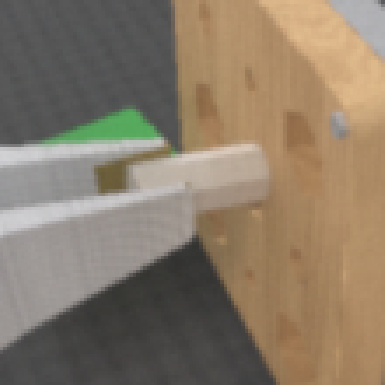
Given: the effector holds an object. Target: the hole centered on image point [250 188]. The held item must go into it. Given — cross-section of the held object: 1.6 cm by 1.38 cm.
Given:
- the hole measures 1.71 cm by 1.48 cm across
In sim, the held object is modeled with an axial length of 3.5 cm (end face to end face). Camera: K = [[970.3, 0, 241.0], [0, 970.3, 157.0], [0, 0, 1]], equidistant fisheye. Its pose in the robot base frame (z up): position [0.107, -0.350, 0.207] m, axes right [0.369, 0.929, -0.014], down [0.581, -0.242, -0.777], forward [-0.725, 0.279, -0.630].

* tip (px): [260, 169]
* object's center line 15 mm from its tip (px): [207, 179]
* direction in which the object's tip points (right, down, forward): [0.93, -0.17, 0.31]
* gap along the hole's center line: 0.7 mm
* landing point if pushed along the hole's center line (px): [263, 169]
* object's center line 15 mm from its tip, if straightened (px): [208, 183]
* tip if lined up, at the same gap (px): [248, 189]

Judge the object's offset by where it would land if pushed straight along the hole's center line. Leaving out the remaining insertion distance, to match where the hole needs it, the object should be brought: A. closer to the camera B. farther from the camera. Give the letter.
B

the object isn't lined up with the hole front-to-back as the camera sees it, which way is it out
forward, toward the camera

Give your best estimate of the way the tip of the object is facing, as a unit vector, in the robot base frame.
[0.02, 1.00, -0.08]

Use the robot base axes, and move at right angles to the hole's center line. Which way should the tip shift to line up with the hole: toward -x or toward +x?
-x

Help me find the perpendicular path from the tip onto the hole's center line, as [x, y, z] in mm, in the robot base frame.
[-9.2, 0.0, -14.3]

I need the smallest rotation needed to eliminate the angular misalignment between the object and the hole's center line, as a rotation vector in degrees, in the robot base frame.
[4, 0, 1]

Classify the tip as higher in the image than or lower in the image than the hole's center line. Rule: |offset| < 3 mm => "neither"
higher

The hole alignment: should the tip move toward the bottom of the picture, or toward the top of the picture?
down

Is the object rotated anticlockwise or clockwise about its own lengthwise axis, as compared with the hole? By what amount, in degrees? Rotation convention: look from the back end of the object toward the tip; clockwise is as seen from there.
Hard to tell from this view: probably between 13 degrees clockwise and 15 degrees anticlockwise. I'd look again from closer, or from another side.

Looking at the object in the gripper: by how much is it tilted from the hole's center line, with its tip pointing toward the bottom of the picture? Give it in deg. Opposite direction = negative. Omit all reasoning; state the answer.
4

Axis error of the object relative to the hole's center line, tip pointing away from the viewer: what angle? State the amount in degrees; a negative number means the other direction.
2

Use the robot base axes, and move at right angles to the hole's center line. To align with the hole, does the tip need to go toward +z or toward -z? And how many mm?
-z, 14.3 mm
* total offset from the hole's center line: 17.0 mm
